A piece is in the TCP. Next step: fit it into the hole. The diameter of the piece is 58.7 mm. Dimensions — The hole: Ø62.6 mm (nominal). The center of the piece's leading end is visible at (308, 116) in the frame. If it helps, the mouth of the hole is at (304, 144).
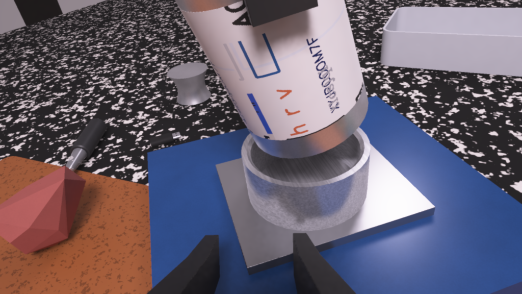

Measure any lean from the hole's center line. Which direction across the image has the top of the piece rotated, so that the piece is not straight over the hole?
Left

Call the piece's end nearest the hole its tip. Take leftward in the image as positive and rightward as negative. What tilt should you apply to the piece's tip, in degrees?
15°

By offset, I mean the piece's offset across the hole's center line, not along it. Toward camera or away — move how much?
13.9 mm away from the camera.

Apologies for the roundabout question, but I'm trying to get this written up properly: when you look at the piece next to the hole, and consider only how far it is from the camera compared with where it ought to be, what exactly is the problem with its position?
It's too close to the camera

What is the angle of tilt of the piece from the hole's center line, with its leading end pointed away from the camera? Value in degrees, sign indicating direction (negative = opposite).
10

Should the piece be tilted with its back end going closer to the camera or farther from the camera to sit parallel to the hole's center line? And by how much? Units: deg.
farther, 10°

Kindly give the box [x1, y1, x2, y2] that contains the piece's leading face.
[257, 81, 364, 157]

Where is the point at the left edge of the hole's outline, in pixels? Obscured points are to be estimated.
(250, 147)

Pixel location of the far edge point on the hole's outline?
(303, 116)

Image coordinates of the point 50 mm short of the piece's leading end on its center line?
(272, 26)

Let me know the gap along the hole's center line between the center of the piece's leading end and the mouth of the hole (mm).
26.6 mm

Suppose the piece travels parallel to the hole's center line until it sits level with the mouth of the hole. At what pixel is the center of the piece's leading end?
(310, 159)
